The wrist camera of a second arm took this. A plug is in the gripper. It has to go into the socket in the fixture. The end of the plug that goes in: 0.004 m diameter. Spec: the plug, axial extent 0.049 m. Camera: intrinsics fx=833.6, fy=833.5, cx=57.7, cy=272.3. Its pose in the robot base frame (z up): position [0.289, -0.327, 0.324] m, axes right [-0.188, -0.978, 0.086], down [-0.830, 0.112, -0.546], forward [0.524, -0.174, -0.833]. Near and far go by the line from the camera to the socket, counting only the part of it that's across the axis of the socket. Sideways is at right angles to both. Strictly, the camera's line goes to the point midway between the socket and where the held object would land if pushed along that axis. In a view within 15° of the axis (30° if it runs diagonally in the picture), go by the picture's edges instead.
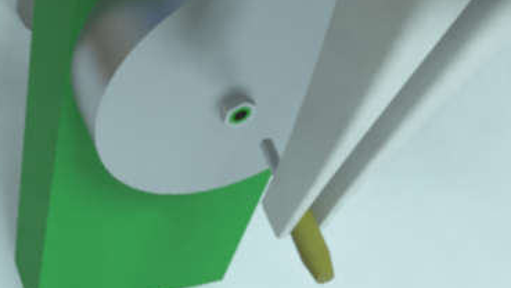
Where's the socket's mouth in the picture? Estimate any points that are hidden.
[240, 115]
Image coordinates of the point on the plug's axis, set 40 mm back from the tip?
[313, 251]
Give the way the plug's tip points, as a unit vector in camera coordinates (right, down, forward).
[-0.19, -0.82, 0.54]
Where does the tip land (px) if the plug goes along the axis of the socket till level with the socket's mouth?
[251, 117]
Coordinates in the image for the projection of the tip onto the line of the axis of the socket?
[254, 139]
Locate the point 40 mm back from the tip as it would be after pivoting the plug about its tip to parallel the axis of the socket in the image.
[327, 250]
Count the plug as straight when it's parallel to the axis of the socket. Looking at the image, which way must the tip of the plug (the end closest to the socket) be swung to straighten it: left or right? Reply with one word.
left
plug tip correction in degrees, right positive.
-5
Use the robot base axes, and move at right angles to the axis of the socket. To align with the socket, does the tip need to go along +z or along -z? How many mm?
+z, 2 mm
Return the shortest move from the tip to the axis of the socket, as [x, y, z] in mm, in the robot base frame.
[-0.5, 4.2, 1.7]
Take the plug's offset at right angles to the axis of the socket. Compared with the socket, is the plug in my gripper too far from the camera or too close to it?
It's too far from the camera.
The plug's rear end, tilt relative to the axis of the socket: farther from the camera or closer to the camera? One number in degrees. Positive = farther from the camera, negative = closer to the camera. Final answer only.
-4
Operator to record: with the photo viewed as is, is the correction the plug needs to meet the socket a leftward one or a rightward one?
Leftward
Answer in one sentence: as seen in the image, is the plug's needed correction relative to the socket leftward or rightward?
Its needed correction is leftward.
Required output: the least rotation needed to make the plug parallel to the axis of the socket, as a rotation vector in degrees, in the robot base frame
[0, -1, 6]
